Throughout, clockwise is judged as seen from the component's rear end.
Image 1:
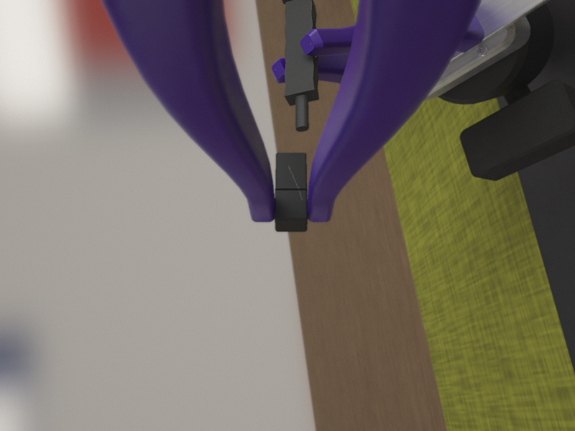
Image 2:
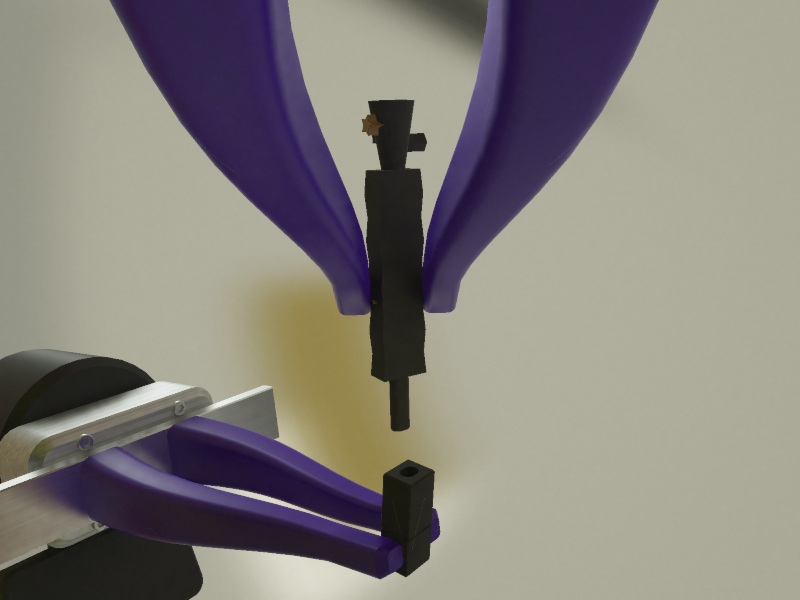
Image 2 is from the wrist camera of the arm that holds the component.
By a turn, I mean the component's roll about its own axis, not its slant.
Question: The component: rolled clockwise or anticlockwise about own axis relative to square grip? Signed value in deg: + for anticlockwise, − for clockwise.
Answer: 31.6
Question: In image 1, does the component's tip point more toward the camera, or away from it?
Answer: toward
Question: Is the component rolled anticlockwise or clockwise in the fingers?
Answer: anticlockwise
